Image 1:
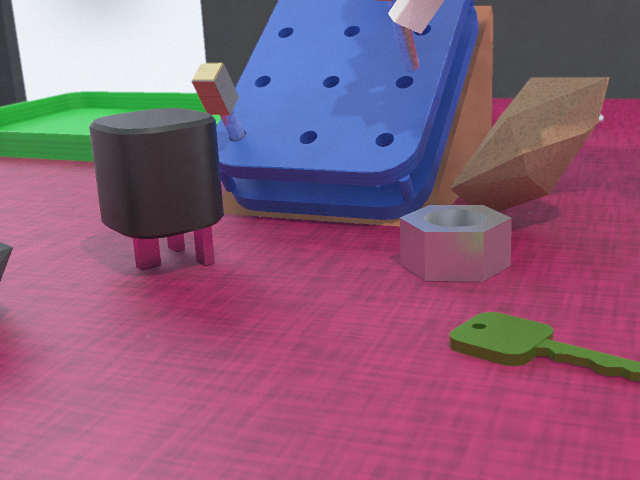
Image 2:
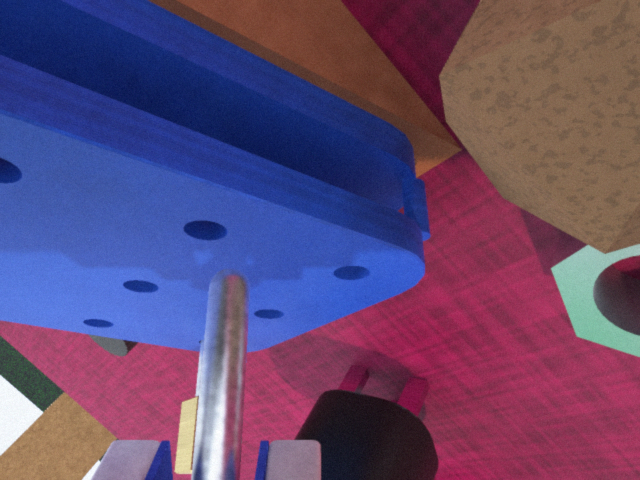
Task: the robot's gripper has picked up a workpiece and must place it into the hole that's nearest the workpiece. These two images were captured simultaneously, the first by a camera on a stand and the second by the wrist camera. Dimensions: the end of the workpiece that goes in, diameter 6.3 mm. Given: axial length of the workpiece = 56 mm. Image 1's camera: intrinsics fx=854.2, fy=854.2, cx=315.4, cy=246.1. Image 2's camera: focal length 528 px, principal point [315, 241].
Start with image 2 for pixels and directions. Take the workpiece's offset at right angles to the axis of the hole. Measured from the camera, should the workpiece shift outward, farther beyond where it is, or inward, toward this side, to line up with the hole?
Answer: Outward

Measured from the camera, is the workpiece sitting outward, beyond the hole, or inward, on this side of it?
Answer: Inward

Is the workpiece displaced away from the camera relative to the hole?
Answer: No

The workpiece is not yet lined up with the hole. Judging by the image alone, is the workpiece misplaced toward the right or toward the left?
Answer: Toward the right

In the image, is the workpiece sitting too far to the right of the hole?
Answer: Yes

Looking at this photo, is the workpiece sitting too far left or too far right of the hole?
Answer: It's sitting too far right.
